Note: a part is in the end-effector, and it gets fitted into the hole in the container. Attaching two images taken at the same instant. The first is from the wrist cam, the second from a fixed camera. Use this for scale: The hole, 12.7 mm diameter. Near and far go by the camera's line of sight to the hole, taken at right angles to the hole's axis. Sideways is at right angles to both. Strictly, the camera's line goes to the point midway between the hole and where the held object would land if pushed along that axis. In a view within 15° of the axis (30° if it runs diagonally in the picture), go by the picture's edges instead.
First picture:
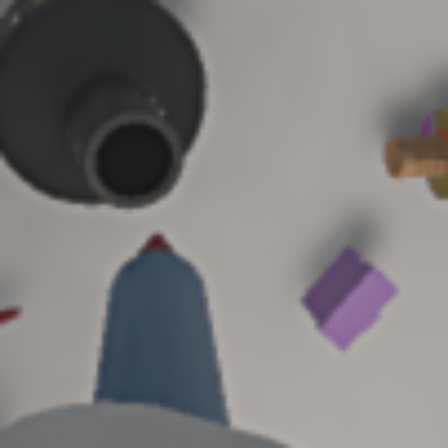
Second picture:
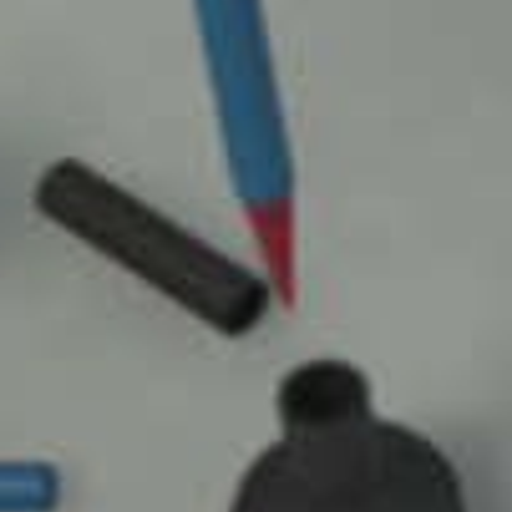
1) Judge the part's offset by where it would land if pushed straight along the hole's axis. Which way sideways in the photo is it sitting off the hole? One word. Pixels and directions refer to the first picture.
left
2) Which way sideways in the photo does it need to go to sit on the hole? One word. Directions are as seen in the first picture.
right
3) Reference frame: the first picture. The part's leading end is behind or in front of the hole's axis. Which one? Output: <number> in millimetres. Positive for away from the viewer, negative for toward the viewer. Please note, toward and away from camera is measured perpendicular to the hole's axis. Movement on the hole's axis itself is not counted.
1.0
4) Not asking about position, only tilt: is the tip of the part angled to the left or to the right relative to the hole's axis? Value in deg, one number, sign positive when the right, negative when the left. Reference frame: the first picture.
6
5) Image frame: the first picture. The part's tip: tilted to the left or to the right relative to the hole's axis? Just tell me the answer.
right
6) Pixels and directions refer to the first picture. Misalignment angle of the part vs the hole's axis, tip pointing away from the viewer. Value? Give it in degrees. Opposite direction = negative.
13
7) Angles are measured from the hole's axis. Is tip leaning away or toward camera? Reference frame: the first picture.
away
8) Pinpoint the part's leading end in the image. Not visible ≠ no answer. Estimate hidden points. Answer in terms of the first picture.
[156, 239]
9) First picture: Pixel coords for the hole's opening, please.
[134, 160]
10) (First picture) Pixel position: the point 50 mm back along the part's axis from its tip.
[159, 397]
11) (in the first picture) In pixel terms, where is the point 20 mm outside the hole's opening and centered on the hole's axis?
[160, 206]
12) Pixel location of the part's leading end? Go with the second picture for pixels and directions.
[288, 305]
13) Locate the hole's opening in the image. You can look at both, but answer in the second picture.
[322, 394]
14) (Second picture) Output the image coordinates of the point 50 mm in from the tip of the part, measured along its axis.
[238, 57]
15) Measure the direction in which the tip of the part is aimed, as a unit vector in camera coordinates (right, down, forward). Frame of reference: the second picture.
[0.07, 0.81, 0.58]
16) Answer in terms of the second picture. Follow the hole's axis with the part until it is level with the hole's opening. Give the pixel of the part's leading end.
[307, 396]
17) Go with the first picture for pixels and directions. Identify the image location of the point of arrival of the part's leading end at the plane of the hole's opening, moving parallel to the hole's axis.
[123, 173]
